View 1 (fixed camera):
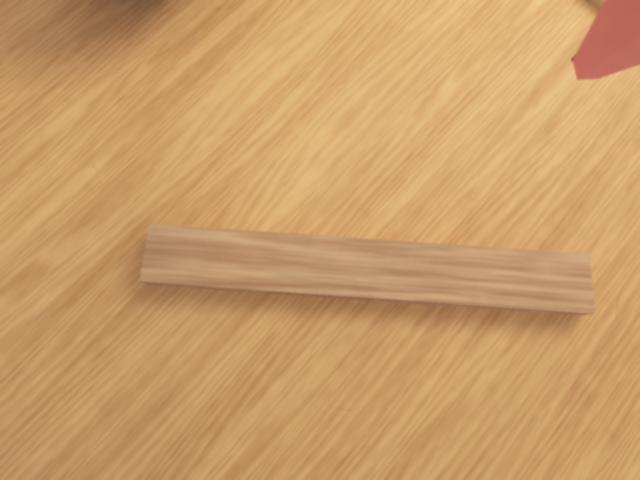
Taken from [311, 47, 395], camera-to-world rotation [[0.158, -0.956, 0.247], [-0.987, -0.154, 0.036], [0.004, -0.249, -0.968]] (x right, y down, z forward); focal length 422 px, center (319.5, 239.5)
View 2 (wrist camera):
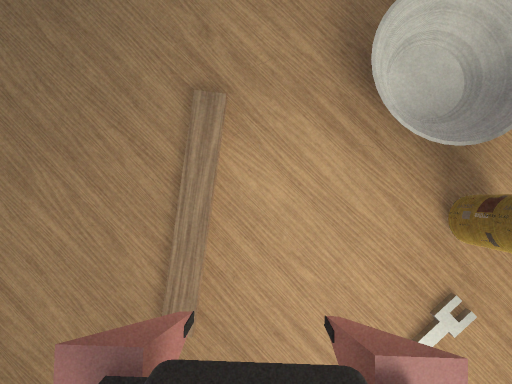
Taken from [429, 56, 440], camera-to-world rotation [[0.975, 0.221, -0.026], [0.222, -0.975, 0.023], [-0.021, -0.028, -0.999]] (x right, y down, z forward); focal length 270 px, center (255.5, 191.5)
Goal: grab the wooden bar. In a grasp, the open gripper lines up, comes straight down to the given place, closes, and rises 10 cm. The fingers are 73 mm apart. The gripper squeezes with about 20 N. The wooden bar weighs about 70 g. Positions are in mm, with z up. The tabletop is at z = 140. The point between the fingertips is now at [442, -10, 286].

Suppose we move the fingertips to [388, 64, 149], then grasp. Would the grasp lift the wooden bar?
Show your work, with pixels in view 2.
Open fingertips: [192, 182] and [259, 184]
Their height above the table: 9 mm
Way in: a finger hits the wooden bar at [190, 179].
Answer: No.
